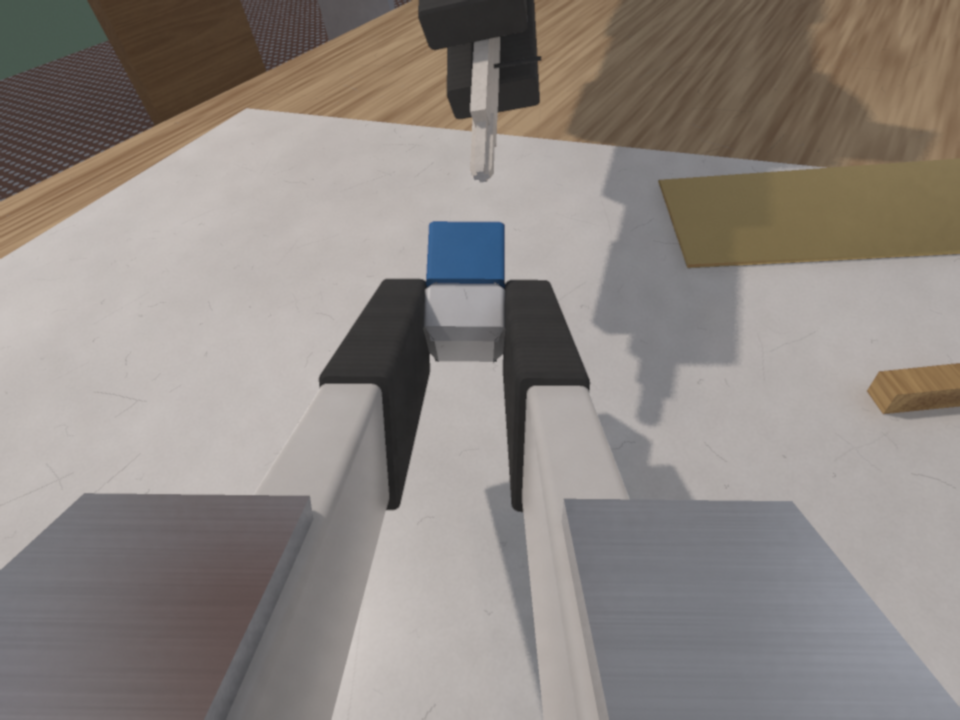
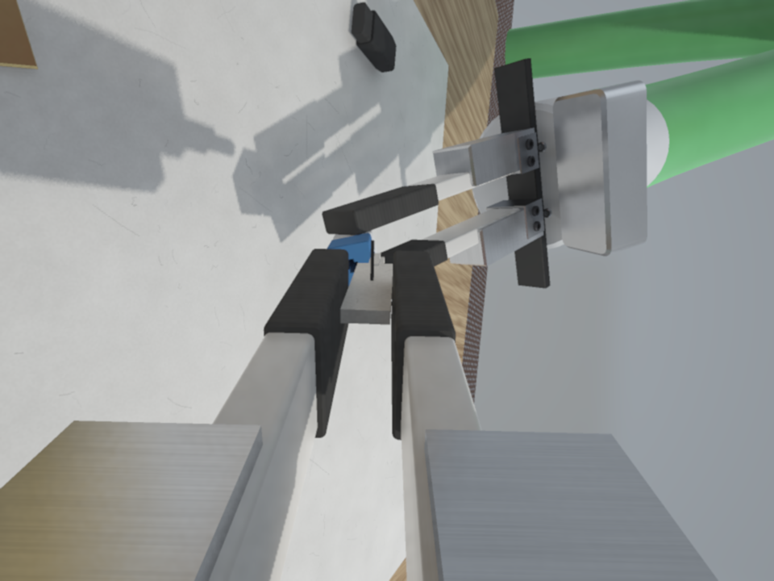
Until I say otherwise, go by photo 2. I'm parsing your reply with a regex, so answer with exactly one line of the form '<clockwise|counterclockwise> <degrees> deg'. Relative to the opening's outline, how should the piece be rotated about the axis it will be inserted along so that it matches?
counterclockwise 13 deg
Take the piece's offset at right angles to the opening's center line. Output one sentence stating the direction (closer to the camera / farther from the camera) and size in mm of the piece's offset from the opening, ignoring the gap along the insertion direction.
The piece is 6.6 mm closer to the camera.
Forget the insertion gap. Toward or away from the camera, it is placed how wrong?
Too much toward the camera
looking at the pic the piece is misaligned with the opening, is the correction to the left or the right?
to the left
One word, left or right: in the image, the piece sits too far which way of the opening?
right
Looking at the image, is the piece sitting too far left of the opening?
No
